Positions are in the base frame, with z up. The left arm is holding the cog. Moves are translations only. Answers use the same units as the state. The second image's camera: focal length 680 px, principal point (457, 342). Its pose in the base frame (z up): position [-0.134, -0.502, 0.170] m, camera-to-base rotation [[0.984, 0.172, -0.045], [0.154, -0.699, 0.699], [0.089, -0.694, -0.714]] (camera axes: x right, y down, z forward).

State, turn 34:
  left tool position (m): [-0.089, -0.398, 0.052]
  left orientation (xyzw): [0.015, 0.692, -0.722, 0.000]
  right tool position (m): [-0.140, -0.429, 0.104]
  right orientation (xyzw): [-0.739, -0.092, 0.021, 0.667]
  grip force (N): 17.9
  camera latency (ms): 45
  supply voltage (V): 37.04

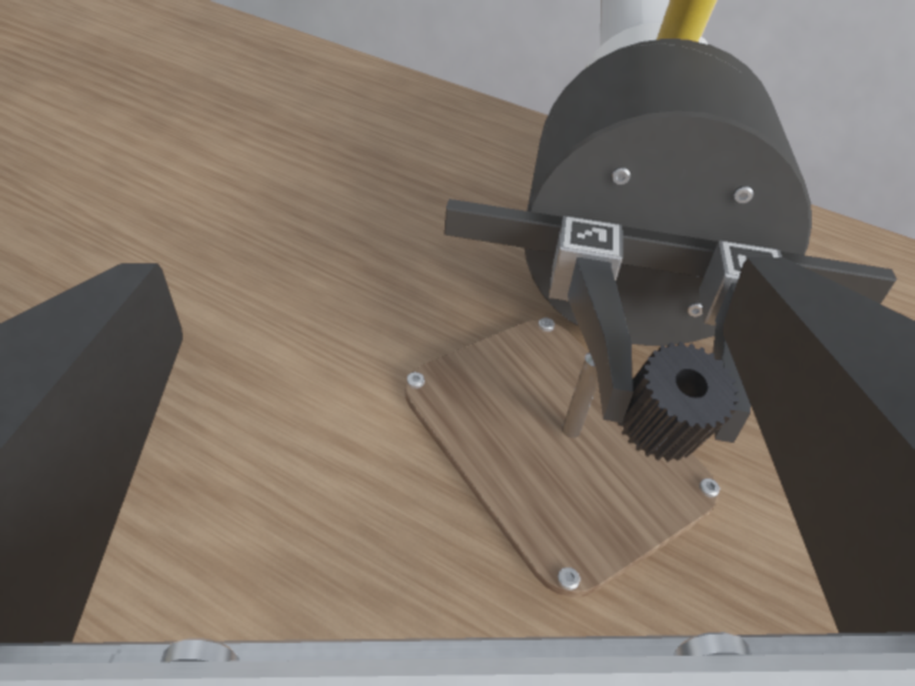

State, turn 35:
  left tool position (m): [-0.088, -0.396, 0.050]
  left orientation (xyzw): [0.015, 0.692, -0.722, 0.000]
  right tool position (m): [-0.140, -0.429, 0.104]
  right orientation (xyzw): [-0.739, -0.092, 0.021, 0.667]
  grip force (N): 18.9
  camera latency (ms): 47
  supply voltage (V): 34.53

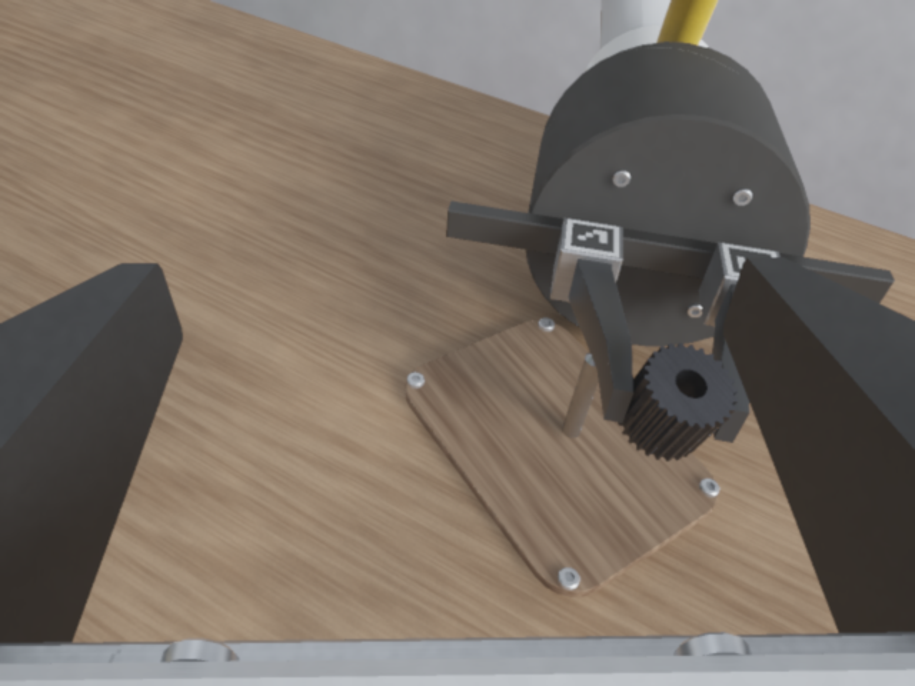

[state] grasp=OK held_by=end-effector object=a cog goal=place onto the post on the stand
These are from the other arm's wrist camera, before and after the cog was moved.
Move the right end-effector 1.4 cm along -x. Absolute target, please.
[-0.154, -0.429, 0.104]
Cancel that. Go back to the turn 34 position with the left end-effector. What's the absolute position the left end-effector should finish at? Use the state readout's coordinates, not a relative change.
[-0.089, -0.398, 0.052]
